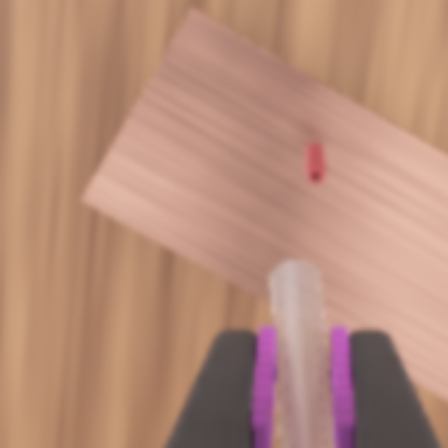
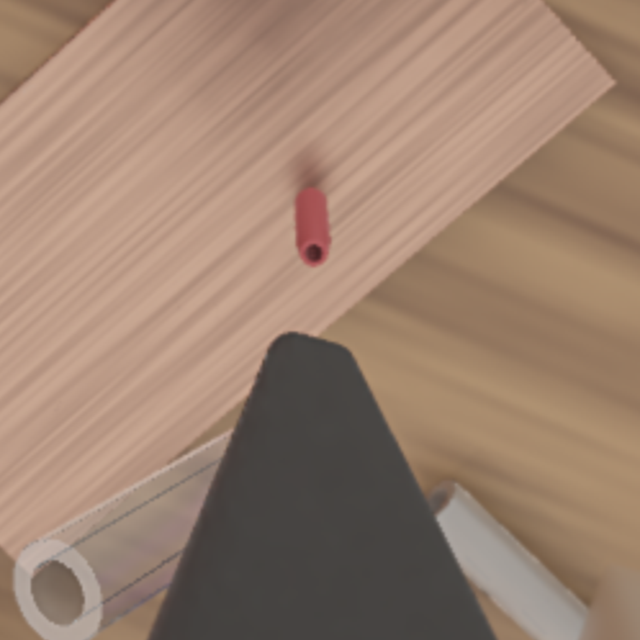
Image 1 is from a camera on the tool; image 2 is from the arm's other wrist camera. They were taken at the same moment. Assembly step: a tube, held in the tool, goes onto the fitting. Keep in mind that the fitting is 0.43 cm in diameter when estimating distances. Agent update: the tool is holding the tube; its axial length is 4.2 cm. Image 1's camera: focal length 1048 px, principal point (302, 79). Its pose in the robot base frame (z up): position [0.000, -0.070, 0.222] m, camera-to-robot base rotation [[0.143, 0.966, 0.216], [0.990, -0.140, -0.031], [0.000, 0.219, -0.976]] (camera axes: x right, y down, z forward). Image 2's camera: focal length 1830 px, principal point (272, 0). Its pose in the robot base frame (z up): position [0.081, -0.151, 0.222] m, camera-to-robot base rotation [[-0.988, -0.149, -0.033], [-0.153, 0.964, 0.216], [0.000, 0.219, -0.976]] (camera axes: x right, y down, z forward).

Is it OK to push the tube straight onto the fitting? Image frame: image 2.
No. Swing the tube's rear end 30° right and 8° to the far side, pivoting on its leading end. Move the tube 2 mm left and 3 mm to the far side. Then slide it straight on.
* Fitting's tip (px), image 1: (316, 176)
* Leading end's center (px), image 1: (295, 274)
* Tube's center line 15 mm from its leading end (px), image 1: (301, 359)
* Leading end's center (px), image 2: (345, 415)
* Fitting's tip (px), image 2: (314, 253)
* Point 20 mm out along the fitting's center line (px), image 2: (318, 319)
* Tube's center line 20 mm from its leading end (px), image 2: (225, 489)
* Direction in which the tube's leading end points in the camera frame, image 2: [0.52, -0.10, 0.85]
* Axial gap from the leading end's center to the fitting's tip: 51 mm
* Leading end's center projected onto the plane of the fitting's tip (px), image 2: (328, 224)
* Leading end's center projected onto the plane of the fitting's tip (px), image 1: (297, 173)
